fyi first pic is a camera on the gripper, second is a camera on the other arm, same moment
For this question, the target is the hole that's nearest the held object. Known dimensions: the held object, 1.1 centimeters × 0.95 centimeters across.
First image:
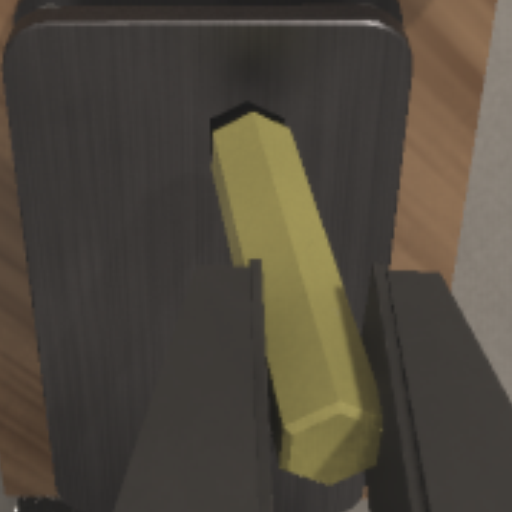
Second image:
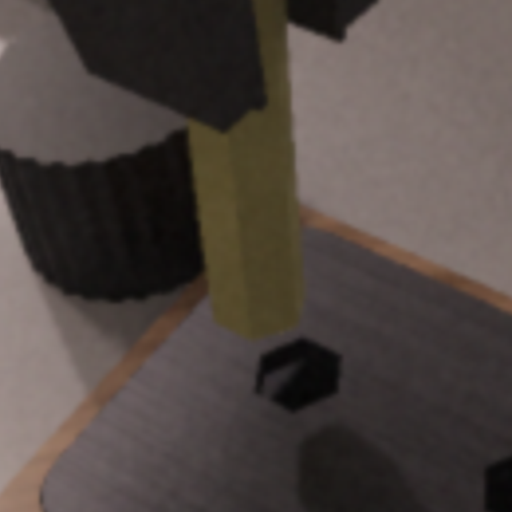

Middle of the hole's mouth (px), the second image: (298, 373)
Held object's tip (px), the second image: (260, 312)
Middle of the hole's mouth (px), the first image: (246, 136)

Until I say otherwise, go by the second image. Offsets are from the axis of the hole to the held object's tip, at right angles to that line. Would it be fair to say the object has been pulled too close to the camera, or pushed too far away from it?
pushed

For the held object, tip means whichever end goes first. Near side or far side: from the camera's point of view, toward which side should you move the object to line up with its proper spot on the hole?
Near side
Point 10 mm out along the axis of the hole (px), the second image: (288, 317)
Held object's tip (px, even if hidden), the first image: (249, 146)

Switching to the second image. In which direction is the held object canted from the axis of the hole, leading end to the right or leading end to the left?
Left
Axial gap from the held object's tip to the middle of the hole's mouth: 8.2 mm
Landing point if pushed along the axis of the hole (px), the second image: (269, 358)
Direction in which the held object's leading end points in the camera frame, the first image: [-0.10, -0.57, 0.82]

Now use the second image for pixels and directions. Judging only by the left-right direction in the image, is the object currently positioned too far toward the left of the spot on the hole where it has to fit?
Yes

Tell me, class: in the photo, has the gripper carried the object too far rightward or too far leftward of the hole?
It has carried it too far leftward.
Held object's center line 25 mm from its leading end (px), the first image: (285, 272)

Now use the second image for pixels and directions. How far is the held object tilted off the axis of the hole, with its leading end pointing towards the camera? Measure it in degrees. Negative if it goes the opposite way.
+7
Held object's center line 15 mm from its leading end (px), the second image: (249, 206)
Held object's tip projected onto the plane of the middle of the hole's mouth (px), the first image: (248, 109)
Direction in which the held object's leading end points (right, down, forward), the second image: [-0.04, 0.66, 0.75]
